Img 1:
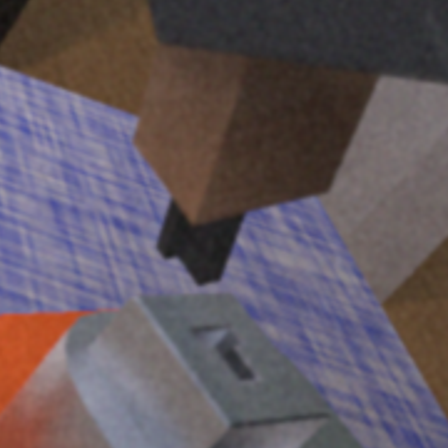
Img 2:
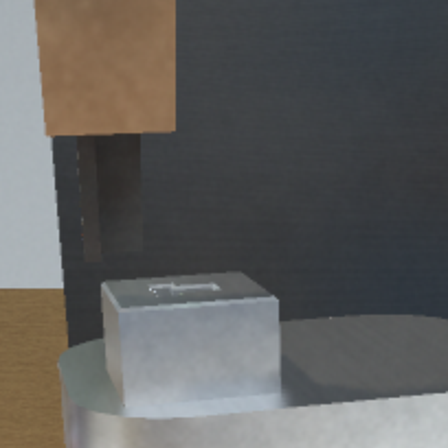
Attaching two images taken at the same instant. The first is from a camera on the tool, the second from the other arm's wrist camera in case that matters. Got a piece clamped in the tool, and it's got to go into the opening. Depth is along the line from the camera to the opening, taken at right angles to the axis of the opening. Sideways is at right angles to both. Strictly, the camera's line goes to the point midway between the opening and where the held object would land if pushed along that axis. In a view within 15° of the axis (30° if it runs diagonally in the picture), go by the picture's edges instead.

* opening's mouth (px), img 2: [185, 288]
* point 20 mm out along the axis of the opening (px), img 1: [336, 239]
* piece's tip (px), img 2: [112, 245]
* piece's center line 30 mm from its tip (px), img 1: [256, 84]
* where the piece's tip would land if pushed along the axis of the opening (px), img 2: [116, 299]
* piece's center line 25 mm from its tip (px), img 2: [102, 17]
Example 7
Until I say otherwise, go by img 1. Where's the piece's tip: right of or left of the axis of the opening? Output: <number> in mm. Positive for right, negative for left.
-9
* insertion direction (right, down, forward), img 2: [0.04, 0.94, 0.33]
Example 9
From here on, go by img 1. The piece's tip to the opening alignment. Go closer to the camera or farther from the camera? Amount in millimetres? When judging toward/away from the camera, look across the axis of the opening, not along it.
0 mm
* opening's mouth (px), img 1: [231, 353]
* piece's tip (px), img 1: [193, 263]
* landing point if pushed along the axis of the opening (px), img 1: [166, 295]
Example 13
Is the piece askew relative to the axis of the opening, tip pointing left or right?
right
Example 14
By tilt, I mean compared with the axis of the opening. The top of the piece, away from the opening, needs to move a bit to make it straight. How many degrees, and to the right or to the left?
11.2° to the right
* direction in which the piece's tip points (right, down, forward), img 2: [-0.03, 0.73, 0.68]
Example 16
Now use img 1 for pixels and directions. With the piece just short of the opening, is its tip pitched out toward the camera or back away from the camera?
Back away from the camera
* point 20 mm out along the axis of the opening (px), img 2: [176, 107]
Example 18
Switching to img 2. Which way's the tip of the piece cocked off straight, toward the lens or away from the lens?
Away
